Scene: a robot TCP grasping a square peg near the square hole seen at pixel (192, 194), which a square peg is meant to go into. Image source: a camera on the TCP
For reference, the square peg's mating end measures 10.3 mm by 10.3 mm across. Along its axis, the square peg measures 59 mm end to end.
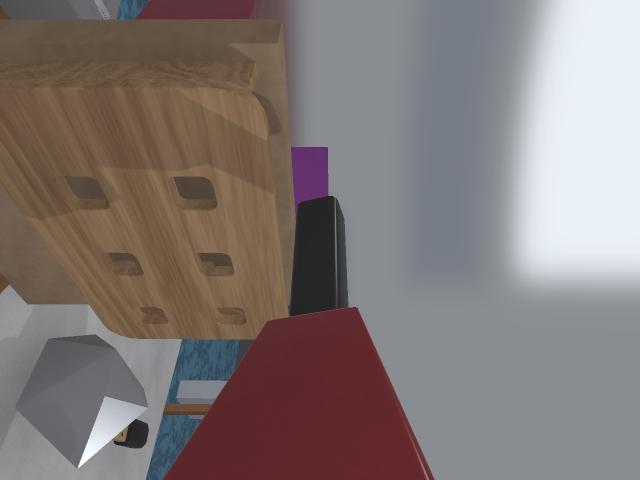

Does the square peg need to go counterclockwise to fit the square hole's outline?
No
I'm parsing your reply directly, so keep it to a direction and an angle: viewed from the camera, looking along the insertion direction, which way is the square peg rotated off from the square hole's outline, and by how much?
counterclockwise 16°
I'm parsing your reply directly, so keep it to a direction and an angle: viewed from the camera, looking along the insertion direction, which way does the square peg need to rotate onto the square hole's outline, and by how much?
clockwise 16°
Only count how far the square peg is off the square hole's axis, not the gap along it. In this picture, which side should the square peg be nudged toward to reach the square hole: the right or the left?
It should be nudged toward the left.
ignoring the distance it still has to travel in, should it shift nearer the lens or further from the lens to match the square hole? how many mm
further from the lens, 7.9 mm
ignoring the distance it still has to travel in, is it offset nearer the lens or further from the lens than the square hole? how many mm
nearer the lens, 7.9 mm
